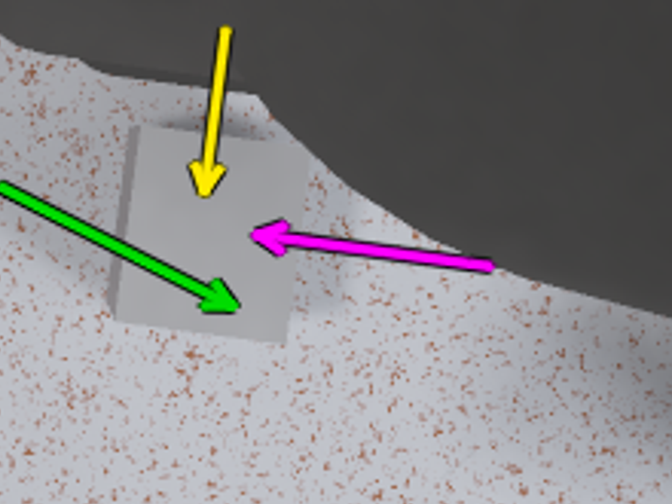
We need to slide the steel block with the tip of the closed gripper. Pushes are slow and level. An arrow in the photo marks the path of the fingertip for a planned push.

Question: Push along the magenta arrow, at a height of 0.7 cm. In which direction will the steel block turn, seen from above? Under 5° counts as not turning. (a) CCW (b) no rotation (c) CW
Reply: b

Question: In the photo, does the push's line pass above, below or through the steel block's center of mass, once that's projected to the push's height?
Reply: Through it

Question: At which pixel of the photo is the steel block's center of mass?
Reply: (202, 229)

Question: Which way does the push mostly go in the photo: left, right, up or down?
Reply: left

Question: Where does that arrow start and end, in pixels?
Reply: From (489, 266) to (257, 235)
